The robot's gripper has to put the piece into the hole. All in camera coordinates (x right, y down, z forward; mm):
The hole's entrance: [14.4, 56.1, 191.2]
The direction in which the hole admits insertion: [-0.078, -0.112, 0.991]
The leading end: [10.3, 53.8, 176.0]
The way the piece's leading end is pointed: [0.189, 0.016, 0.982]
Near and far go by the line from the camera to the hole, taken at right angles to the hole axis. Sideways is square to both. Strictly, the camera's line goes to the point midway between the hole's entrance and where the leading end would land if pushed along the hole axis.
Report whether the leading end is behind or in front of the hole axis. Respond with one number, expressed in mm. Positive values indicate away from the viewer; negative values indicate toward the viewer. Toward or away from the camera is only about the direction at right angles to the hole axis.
-5.5

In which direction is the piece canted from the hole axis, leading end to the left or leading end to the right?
Right

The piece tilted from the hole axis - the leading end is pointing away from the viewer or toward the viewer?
Away

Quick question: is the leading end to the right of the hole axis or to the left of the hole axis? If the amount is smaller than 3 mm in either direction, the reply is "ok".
Left
